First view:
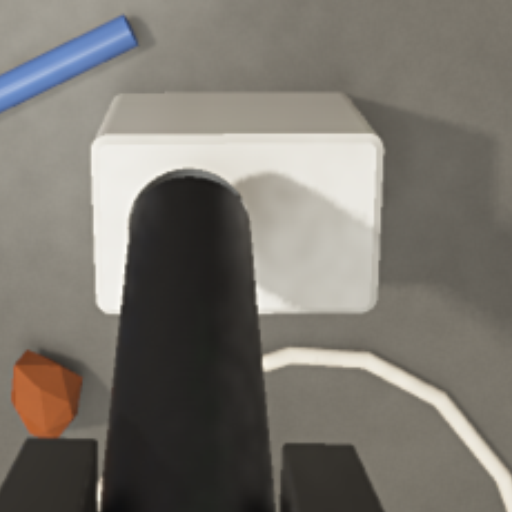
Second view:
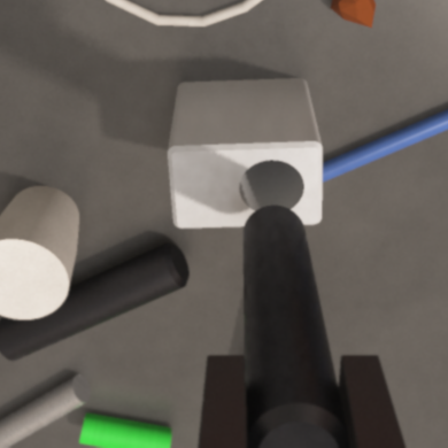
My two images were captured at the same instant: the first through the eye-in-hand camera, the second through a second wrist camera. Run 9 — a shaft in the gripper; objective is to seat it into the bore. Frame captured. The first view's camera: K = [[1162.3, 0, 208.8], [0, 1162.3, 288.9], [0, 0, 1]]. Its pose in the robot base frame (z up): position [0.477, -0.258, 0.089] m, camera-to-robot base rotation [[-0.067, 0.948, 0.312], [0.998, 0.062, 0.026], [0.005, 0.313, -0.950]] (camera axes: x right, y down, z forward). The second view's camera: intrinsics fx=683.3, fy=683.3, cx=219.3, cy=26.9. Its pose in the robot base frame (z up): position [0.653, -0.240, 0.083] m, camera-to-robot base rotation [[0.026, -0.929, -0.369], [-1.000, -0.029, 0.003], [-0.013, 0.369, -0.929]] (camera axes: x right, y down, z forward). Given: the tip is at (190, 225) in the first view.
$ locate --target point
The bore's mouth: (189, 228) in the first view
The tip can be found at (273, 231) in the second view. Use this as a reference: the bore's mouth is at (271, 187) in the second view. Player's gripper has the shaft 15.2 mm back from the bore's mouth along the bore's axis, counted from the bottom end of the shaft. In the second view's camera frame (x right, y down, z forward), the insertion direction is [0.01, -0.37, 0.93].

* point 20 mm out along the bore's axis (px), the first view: (187, 264)
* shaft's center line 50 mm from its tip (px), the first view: (188, 425)
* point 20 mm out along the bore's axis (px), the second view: (275, 229)
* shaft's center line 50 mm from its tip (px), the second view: (285, 335)
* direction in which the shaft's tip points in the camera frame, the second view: [0.03, -0.17, 0.99]
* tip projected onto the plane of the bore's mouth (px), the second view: (270, 200)
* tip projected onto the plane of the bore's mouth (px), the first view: (191, 201)

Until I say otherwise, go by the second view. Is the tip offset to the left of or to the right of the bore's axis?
left

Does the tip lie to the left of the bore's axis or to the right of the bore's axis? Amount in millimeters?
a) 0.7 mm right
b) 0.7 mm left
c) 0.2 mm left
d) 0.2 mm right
b

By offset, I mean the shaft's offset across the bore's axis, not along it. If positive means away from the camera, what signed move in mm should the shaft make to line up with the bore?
-4.6 mm

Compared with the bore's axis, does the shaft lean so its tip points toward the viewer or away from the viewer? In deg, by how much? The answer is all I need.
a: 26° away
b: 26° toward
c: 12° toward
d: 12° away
d

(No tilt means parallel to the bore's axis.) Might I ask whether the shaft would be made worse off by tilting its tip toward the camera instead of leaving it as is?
No

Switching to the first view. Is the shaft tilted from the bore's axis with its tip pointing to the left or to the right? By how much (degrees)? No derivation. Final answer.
0°
